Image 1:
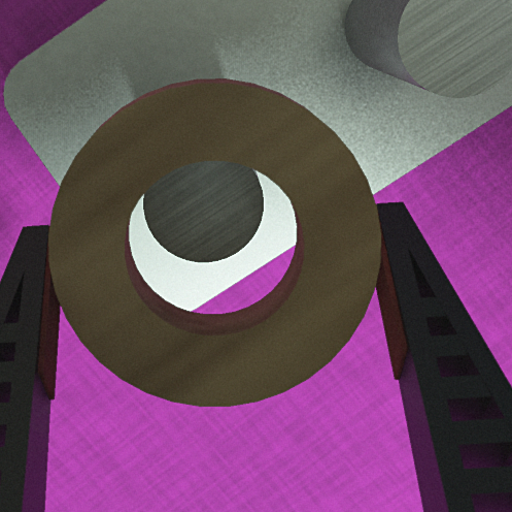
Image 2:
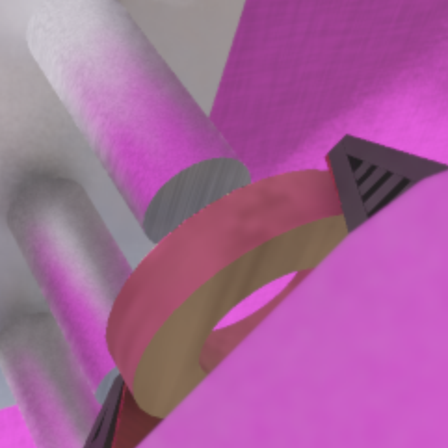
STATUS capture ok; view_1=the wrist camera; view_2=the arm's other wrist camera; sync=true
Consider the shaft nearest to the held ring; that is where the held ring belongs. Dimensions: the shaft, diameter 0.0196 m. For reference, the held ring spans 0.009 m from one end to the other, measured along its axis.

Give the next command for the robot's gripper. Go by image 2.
It's lined up and straight, so push it straight on.
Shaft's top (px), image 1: [203, 204]
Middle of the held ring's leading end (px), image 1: [212, 233]
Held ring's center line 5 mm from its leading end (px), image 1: [213, 242]
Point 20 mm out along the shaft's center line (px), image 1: [204, 237]
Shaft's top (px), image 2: [198, 204]
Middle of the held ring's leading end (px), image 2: [240, 280]
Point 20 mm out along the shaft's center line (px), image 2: [261, 294]
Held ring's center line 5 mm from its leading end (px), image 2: [257, 304]
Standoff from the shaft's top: 16.0 mm
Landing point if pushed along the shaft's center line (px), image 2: [191, 208]
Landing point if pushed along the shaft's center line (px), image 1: [210, 207]
